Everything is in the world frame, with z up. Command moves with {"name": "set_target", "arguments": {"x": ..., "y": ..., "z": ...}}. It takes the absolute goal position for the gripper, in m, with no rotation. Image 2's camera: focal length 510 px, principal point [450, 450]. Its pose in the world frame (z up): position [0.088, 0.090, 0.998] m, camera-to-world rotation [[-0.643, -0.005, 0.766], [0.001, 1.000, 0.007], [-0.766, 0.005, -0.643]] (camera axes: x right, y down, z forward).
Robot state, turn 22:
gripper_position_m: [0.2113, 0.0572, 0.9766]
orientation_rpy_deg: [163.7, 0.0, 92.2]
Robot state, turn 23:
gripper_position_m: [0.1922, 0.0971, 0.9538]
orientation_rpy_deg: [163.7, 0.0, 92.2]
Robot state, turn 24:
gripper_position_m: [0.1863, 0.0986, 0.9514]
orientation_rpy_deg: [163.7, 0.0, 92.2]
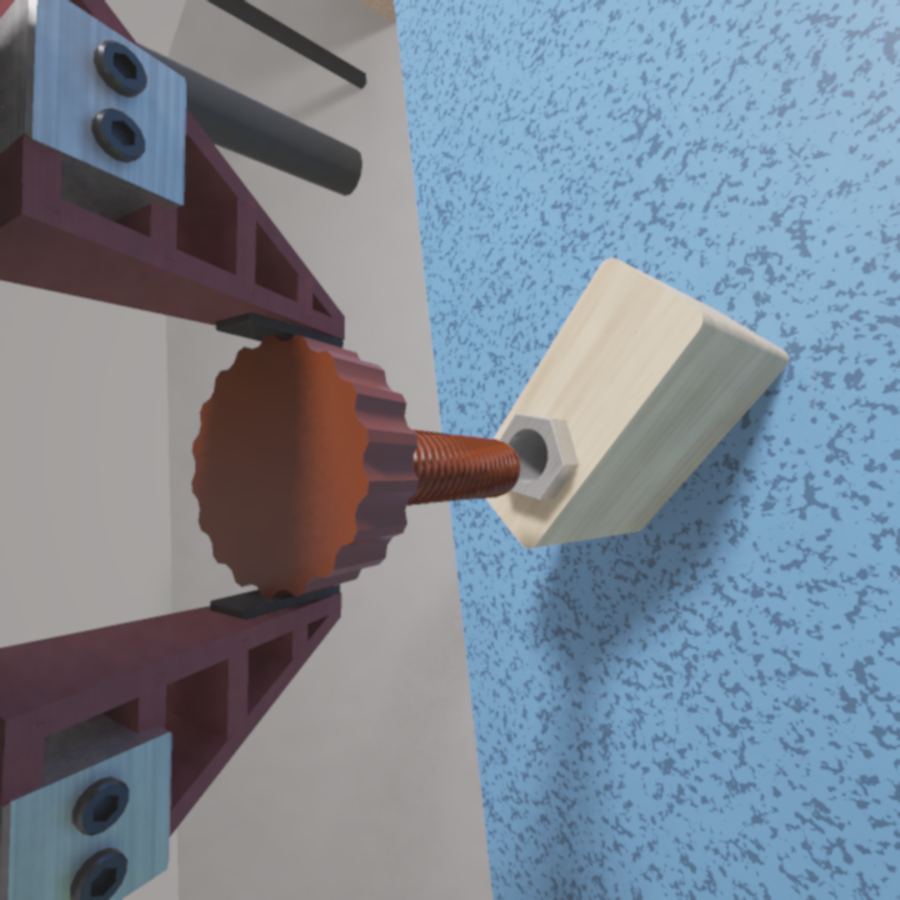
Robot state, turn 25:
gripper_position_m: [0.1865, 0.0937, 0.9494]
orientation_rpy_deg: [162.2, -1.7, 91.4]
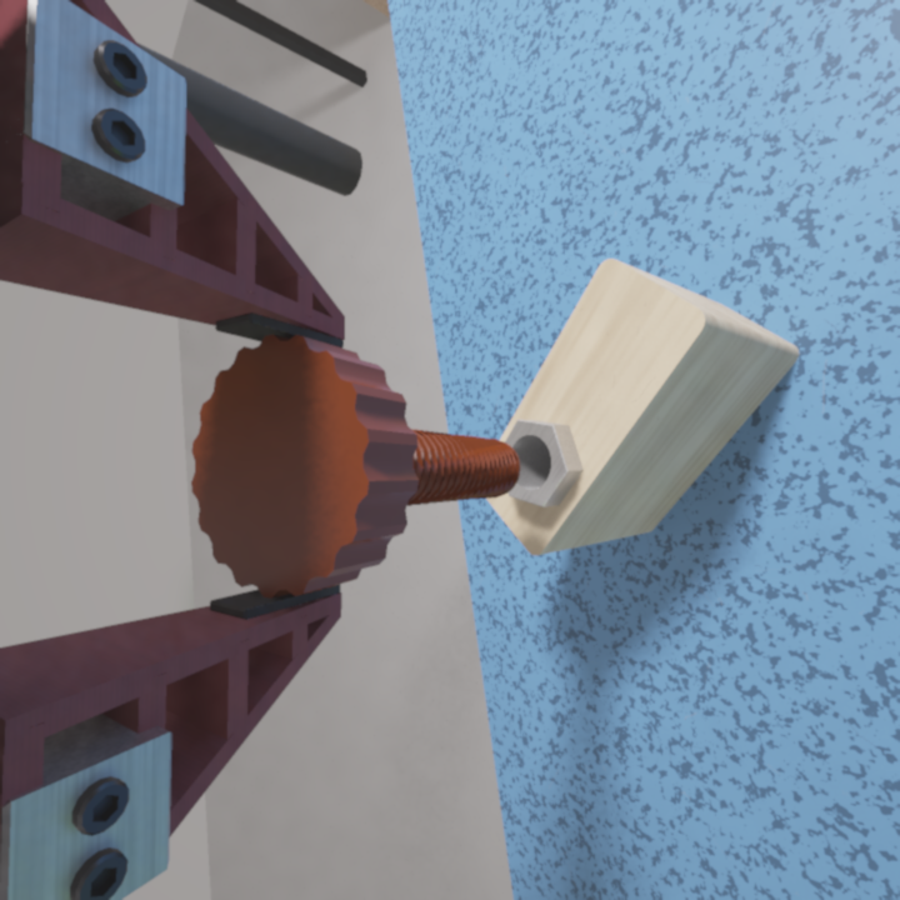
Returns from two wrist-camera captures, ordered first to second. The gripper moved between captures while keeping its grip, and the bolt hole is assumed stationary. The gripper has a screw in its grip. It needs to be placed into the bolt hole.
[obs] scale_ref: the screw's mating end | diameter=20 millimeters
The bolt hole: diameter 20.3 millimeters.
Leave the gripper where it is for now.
{"name": "set_target", "arguments": {"x": 0.1865, "y": 0.0937, "z": 0.9494}}
